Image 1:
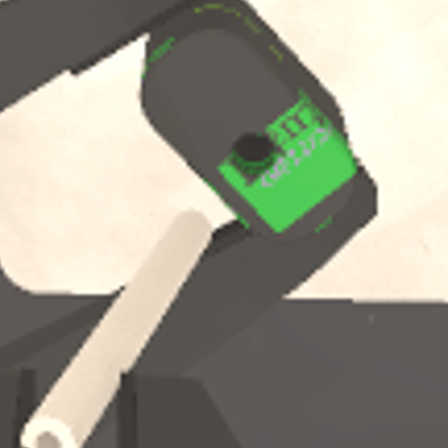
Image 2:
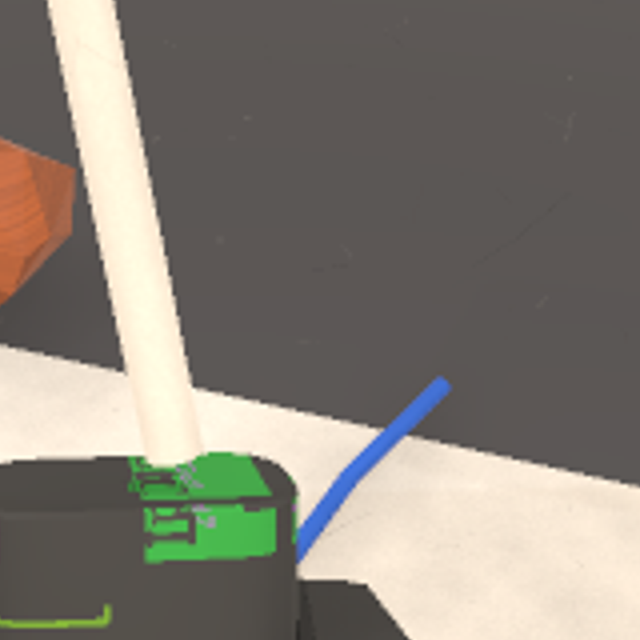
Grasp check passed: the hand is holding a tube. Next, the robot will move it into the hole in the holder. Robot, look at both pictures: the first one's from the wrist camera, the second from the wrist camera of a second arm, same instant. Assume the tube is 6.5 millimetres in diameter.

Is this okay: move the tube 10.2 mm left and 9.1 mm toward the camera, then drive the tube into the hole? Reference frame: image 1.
No. That move goes the wrong way. Tilt the tube's back end 12.0° right and 5.7° away from the camera, pivoting on its tip. Shift the tube 10.2 mm right and 9.1 mm toward the camera. Then push it straight in.
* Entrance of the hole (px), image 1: (254, 156)
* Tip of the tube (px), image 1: (192, 229)
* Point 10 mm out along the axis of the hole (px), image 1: (256, 180)
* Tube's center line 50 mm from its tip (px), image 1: (104, 361)
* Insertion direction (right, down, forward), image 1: [0.06, -0.27, 0.96]
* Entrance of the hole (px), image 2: (156, 483)
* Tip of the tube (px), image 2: (174, 452)
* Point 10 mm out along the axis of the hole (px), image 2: (156, 401)
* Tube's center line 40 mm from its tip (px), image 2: (100, 97)
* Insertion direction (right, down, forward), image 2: [0.00, 0.99, 0.13]
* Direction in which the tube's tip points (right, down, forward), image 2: [0.19, 0.95, 0.25]
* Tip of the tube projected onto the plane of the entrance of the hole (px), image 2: (174, 522)
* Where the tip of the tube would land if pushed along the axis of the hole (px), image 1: (192, 208)

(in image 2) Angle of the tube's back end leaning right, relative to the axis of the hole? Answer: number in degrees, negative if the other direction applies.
-11.2

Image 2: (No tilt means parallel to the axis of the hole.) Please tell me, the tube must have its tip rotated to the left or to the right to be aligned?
To the left.
